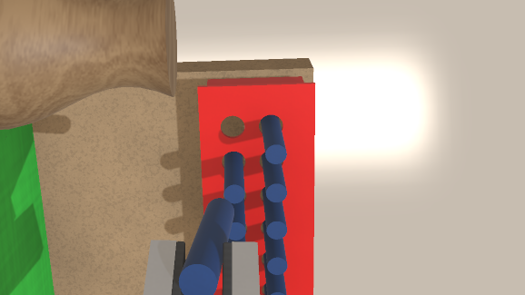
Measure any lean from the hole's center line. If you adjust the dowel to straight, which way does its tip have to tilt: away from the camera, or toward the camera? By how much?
Toward the camera, 11 degrees
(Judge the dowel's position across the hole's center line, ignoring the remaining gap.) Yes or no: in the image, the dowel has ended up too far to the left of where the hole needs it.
Yes
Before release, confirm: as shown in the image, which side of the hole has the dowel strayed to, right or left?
Left
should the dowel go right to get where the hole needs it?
yes
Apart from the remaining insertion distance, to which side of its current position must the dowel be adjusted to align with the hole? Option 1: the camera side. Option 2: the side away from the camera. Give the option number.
2
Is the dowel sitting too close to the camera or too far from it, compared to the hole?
Too close
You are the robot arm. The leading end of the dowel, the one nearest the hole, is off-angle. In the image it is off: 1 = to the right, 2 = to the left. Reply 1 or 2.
1
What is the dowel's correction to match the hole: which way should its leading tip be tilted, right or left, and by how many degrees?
Left, 5 degrees
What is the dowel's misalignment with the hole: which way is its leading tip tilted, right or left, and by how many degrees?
Right, 5 degrees
